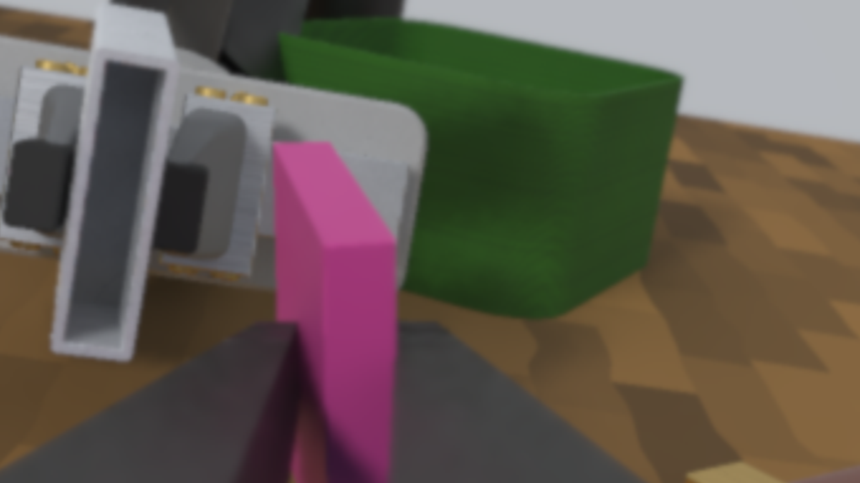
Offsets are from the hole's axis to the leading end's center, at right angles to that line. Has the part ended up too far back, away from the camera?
Yes
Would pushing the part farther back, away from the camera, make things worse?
Yes
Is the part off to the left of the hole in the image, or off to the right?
It's off to the right.
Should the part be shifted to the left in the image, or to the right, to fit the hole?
It should be shifted to the left.
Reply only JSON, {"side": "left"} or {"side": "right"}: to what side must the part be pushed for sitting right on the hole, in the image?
{"side": "left"}
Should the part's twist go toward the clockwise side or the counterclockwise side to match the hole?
clockwise
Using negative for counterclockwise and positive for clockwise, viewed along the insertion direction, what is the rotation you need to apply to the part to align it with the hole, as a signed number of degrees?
+11.7°
